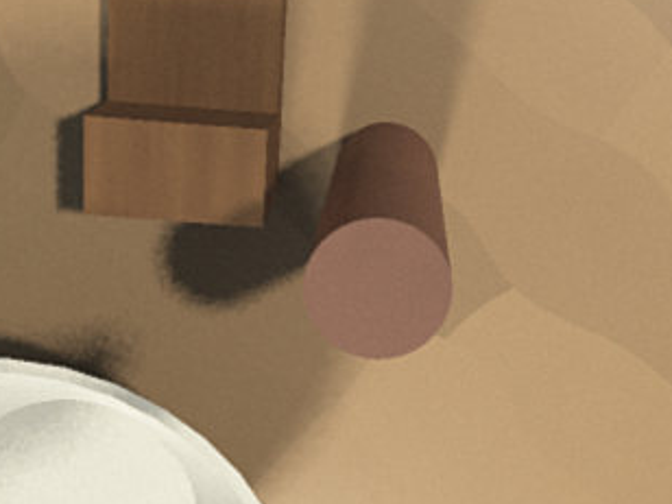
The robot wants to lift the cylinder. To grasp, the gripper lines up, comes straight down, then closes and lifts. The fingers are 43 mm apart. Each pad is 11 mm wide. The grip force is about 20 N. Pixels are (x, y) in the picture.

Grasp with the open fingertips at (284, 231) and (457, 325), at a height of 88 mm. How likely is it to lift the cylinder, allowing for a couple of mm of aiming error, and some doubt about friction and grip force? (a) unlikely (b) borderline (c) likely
c
